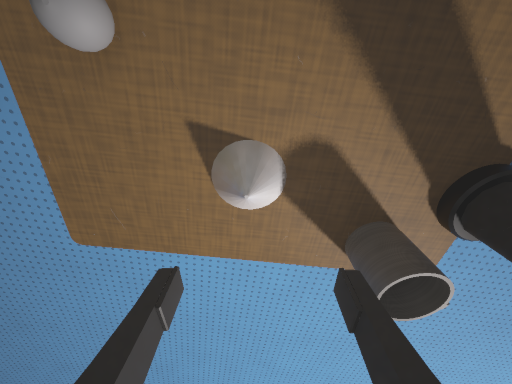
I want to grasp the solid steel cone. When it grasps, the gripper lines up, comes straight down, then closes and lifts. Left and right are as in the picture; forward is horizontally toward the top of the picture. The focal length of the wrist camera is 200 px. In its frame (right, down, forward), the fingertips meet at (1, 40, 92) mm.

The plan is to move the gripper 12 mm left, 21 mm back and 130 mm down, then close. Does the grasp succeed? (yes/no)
no

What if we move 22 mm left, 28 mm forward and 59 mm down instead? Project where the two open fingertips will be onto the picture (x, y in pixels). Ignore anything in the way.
(172, 173) and (279, 173)

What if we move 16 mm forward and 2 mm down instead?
(177, 248) and (340, 249)

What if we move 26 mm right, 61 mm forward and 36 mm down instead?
(240, 127) and (388, 127)

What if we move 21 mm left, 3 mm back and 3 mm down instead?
(142, 276) and (289, 278)

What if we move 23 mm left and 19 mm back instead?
(142, 302) and (282, 304)

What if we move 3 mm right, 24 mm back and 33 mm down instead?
(209, 261) and (316, 262)

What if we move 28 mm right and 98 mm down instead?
(250, 186) and (330, 186)

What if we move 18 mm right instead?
(219, 277) and (374, 279)
